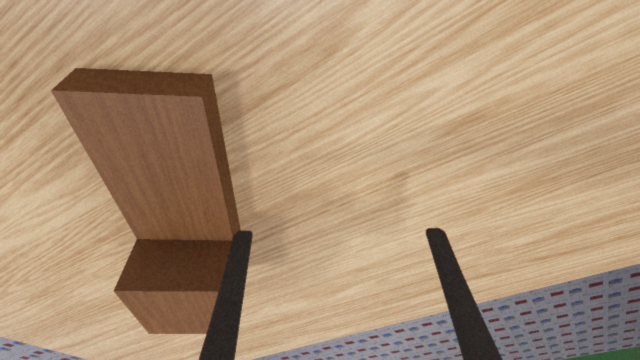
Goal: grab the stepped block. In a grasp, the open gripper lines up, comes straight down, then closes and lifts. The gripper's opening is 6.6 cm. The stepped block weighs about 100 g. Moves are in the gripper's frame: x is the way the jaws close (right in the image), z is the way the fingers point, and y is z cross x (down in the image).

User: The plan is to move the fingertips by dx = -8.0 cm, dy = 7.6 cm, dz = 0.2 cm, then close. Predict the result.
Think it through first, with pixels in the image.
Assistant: Open fingertips: (123, 315) and (246, 312)
Their height above the table: 3.8 cm
Way in: clear.
The fingers overlap it by 0.6 cm from their tips.
Width at the pads: 4.7 cm
Once gripped, the pads press on it about 5° from head-on.
Weight: about 100 g
Center of mass: (185, 241), 3.7 cm horizontally from the middle of where it's gripped
The pads can hold that.
Answer: It's held firmly, and lifts cleanly.

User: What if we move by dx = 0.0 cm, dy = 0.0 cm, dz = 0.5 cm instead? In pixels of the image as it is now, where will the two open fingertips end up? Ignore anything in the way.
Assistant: (254, 223) and (422, 221)

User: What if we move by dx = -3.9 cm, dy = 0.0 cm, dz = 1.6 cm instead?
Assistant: (162, 203) and (323, 201)
